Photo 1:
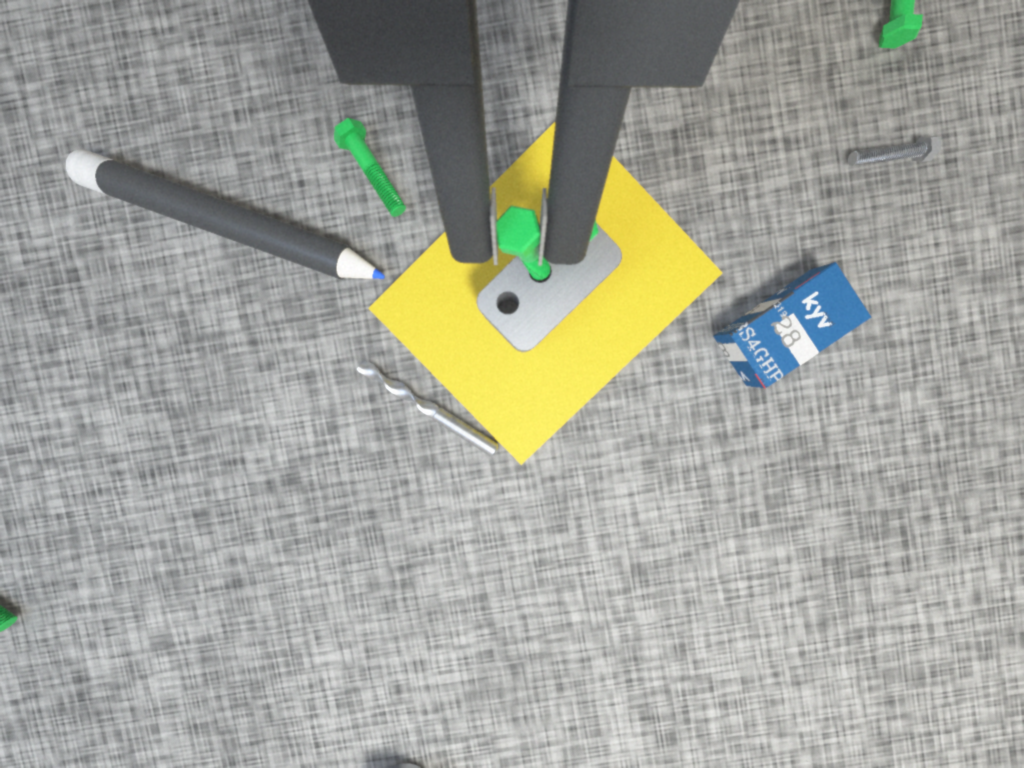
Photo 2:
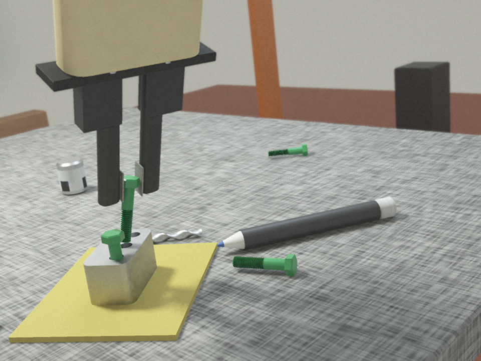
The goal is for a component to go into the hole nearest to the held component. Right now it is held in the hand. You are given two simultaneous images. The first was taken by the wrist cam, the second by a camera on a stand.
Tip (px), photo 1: (540, 269)
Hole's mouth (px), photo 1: (540, 271)
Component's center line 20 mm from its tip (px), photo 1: (530, 253)
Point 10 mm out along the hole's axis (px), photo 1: (541, 265)
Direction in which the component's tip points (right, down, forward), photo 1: [0.23, 0.02, 0.97]
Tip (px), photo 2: (124, 241)
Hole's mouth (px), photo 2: (125, 245)
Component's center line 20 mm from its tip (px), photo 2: (127, 211)
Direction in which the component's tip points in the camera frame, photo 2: [-0.11, 0.97, 0.22]
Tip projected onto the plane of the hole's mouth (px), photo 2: (125, 245)
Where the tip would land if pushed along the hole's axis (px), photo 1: (539, 271)
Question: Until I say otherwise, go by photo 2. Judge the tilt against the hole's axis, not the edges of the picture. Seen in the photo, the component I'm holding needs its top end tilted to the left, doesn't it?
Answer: Yes
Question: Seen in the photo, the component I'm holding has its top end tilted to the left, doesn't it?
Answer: No
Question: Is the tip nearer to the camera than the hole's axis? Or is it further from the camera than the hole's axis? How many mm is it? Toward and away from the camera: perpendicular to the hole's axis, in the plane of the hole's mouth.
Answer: 0 mm
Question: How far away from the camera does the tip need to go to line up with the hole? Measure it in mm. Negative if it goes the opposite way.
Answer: 0
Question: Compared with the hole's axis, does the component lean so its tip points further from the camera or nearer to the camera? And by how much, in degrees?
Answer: 1.5° nearer
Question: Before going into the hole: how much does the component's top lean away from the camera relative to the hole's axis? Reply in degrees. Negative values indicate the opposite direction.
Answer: 1.5
